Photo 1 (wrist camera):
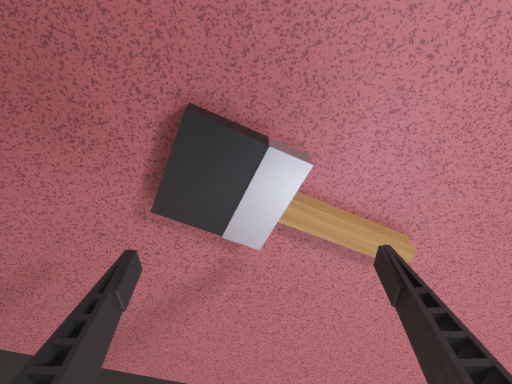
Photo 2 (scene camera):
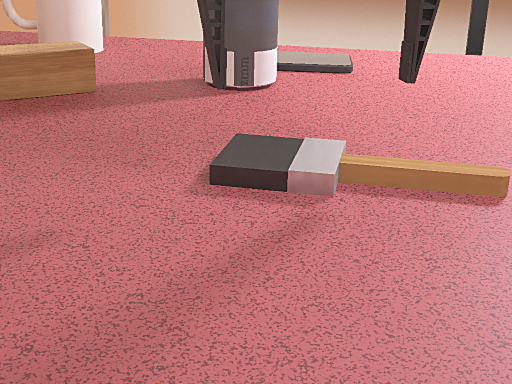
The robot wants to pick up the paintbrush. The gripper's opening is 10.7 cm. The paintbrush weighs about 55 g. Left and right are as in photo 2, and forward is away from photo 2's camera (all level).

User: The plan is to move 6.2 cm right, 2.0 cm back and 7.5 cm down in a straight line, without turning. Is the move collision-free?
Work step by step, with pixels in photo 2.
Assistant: Path of the gripper's tip: (315, 83) to (417, 220)
Height above the table: 5.5 cm to -1.9 cm
After 5.7 cm, a finger hits the paintbrush at (288, 170).
Answer: No.
